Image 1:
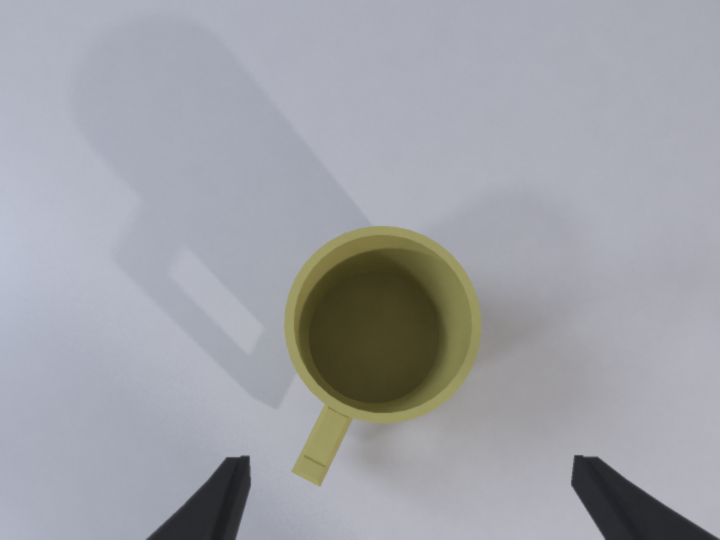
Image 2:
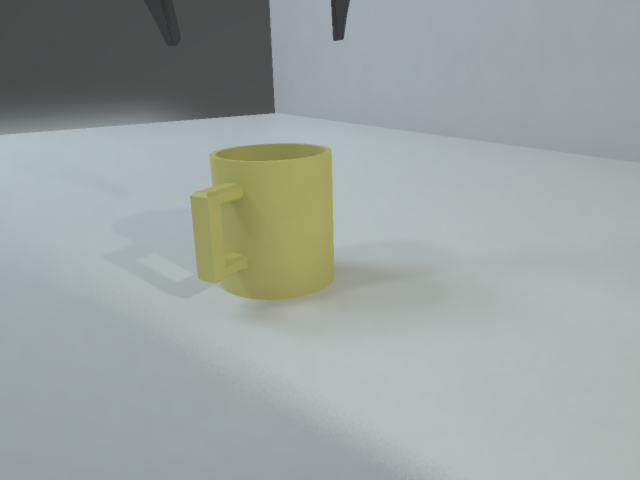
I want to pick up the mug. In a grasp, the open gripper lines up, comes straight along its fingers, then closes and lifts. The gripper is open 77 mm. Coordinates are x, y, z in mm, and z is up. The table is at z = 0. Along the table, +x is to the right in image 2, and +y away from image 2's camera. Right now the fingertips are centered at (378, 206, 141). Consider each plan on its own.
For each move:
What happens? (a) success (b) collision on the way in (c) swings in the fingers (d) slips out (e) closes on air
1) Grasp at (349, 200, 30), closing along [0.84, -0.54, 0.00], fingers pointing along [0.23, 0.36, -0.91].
a
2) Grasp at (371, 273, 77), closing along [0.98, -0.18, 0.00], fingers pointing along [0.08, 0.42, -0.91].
b
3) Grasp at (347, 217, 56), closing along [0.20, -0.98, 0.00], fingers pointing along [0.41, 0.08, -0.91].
a
